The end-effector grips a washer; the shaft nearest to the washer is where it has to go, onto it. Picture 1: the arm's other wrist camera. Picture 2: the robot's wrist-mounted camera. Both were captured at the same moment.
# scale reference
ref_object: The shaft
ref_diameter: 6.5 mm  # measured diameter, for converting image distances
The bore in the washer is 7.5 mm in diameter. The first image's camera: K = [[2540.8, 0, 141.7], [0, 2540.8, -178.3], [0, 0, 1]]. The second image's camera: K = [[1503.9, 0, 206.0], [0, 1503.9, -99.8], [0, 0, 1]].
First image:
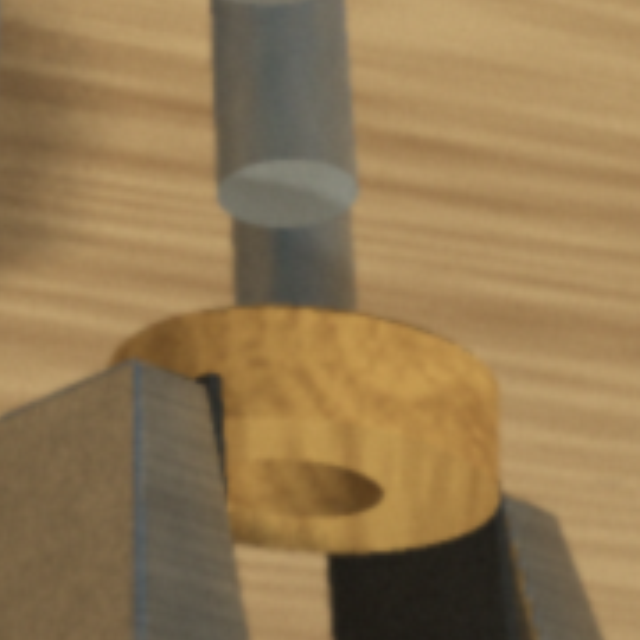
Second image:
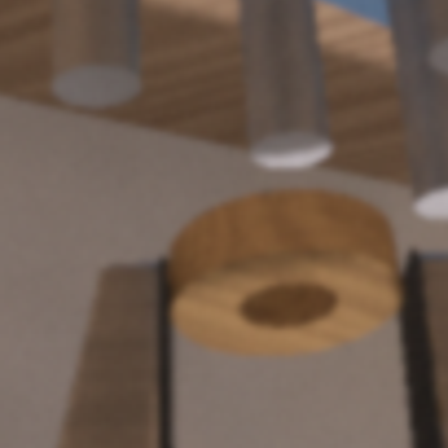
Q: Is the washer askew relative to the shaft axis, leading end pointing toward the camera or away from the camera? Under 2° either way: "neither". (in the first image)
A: toward
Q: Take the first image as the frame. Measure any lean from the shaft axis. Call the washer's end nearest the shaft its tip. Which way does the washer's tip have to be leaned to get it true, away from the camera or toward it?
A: Away
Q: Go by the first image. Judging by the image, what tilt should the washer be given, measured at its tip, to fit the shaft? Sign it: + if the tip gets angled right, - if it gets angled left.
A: -6°
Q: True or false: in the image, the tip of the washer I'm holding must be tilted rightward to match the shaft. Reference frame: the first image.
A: False
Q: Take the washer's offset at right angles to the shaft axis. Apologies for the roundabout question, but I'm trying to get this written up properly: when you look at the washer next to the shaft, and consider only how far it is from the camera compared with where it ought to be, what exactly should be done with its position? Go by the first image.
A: Move it closer to the camera
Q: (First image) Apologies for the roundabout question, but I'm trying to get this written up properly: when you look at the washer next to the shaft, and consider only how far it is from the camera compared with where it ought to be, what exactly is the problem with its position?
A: It's too far from the camera
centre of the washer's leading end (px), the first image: (303, 379)
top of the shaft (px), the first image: (287, 194)
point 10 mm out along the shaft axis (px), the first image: (297, 398)
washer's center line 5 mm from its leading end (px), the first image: (297, 488)
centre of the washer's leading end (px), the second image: (280, 245)
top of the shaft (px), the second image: (290, 150)
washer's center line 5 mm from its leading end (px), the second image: (288, 305)
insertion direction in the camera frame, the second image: [-0.06, -0.82, 0.57]
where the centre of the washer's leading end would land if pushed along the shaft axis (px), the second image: (271, 146)
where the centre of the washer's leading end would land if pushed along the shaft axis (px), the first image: (294, 212)
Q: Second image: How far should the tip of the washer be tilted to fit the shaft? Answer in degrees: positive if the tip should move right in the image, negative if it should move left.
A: +2°
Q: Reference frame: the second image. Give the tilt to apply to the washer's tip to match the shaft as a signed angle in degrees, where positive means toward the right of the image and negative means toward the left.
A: +2°
